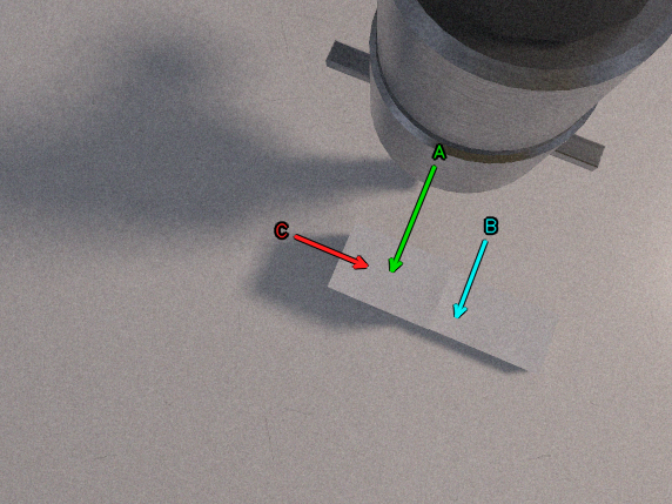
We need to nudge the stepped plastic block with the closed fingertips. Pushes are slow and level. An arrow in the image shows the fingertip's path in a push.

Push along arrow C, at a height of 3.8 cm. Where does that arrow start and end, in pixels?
From [296, 236] to [365, 265]

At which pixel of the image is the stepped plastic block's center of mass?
[418, 289]

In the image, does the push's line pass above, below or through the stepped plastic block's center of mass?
Through it

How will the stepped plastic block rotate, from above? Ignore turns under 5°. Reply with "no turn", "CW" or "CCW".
no turn
